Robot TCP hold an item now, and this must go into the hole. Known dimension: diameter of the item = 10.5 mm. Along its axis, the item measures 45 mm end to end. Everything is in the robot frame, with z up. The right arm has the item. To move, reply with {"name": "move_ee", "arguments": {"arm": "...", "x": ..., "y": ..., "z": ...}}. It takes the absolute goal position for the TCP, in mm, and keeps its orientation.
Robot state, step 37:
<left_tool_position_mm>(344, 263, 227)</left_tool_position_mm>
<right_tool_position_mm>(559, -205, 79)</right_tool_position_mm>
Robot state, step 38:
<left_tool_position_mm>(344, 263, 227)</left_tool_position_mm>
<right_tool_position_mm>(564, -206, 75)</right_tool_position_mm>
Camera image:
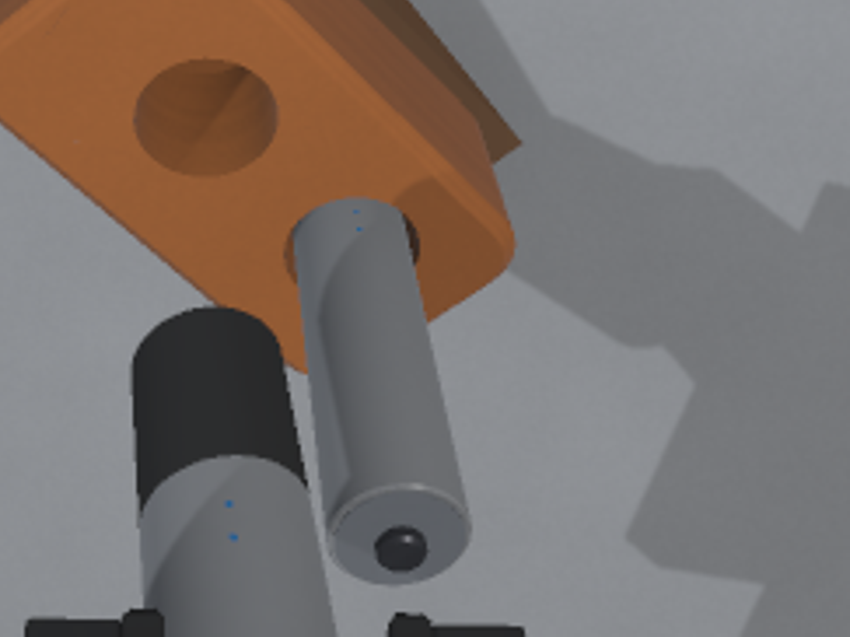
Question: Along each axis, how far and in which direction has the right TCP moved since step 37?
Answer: (5, -1, -4)
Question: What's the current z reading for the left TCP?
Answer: 227
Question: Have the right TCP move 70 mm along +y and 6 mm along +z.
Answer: {"name": "move_ee", "arguments": {"arm": "right", "x": 564, "y": -136, "z": 81}}
